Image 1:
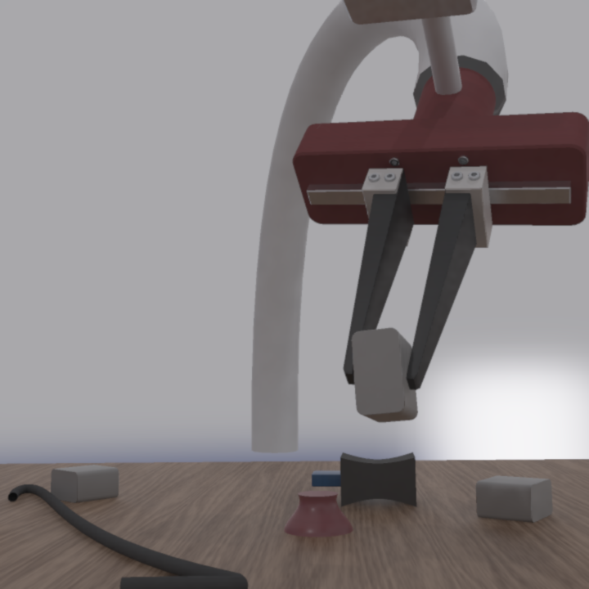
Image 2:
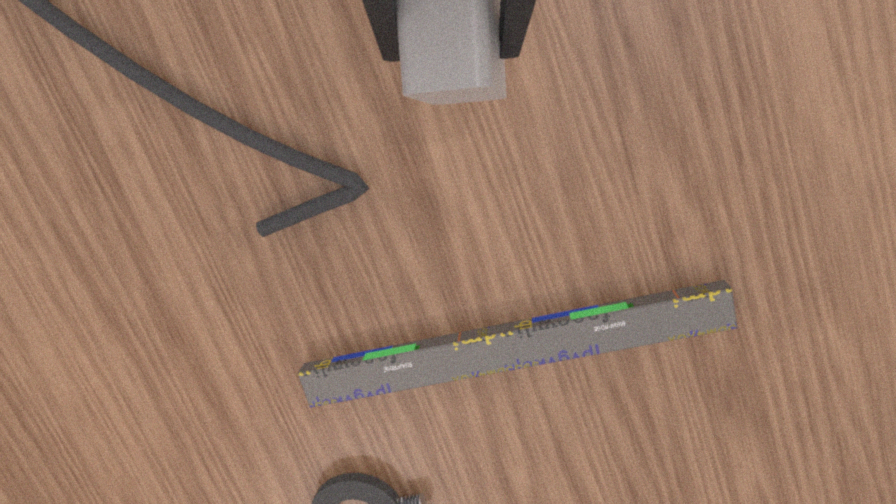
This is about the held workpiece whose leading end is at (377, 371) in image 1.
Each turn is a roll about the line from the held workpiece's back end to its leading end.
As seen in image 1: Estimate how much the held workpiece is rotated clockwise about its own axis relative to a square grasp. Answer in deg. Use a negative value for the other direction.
-10.6
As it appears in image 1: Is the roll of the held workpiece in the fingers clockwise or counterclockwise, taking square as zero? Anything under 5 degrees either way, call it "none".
Counterclockwise
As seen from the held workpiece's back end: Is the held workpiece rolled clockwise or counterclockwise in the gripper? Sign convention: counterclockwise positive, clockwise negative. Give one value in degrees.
-10.6
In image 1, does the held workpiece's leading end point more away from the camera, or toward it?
Toward
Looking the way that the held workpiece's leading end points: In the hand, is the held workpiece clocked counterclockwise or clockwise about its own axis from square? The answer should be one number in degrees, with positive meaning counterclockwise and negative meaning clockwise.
-10.6
